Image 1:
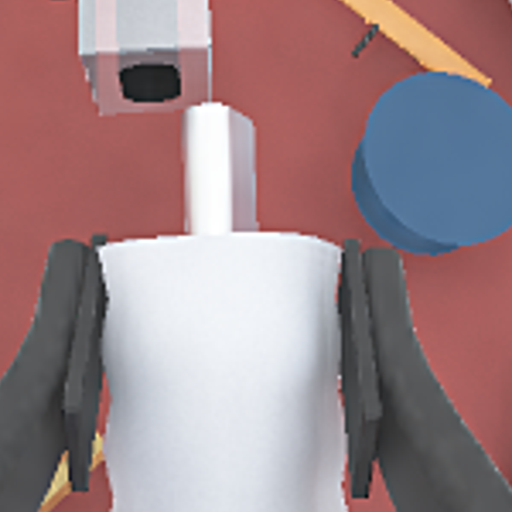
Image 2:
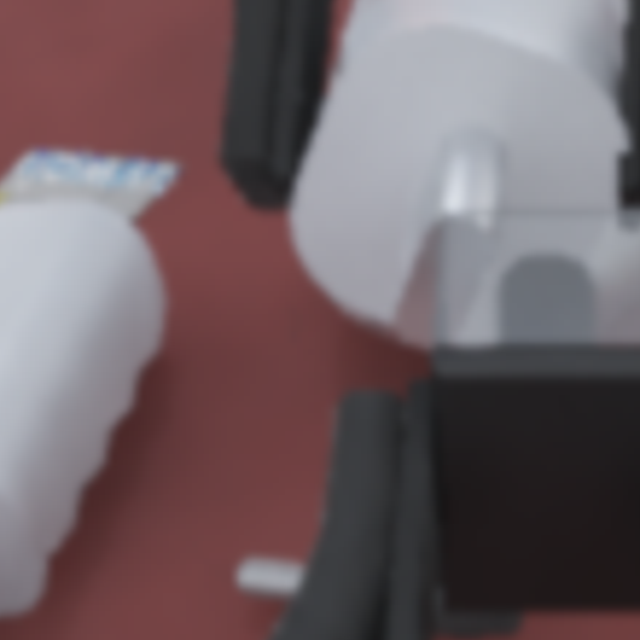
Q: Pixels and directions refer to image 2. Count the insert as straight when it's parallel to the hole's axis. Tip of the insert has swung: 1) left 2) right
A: 1

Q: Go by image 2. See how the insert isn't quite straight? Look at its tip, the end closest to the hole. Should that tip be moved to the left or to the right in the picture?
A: Right

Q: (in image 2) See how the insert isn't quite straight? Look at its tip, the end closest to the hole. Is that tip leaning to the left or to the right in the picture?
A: Left

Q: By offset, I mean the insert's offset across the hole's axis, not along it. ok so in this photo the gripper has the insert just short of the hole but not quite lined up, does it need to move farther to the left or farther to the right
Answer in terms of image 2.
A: farther to the right

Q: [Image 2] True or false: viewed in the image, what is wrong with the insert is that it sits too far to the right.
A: False

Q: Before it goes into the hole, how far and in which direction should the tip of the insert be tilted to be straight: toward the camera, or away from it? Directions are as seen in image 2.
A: 4° away from the camera

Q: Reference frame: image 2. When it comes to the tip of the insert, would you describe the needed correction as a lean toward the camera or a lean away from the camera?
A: Away

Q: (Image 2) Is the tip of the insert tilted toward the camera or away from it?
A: toward
